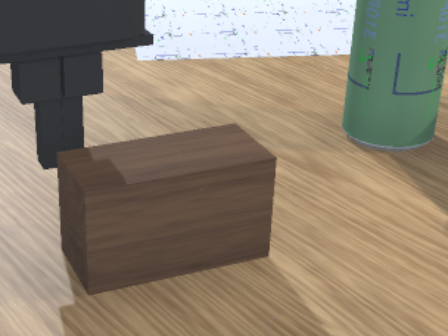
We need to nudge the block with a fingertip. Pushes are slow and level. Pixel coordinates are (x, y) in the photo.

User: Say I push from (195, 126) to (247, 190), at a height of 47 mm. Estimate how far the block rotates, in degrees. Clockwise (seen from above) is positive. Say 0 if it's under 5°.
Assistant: 45
